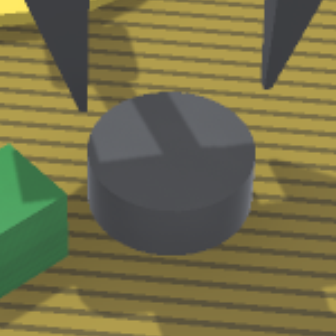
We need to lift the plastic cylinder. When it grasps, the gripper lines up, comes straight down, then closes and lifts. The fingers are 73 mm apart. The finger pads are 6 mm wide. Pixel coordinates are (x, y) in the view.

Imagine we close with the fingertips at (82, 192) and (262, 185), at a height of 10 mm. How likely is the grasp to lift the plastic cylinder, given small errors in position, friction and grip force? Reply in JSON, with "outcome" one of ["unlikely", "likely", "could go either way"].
{"outcome": "likely"}
